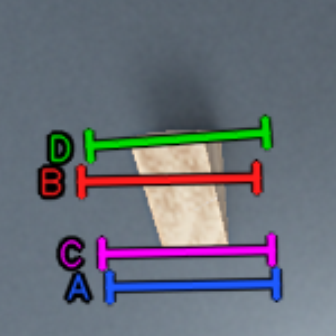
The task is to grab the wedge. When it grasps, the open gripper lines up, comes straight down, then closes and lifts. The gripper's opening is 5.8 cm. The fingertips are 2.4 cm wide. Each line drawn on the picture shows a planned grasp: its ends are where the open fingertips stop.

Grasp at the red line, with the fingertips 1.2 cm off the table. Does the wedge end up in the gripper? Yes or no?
Yes
